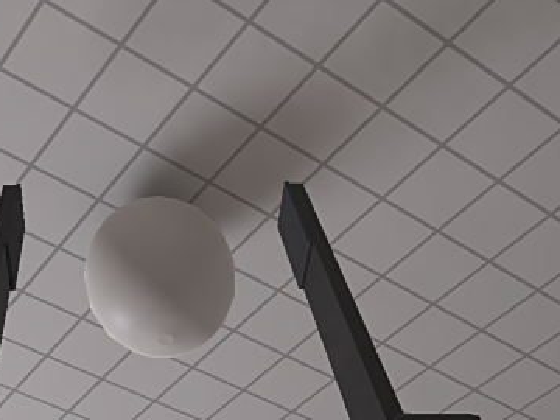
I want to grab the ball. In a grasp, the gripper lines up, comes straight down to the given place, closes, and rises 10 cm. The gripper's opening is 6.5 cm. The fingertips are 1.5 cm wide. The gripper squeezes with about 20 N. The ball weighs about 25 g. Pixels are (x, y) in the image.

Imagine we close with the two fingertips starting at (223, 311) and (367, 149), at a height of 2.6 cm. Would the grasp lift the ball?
No
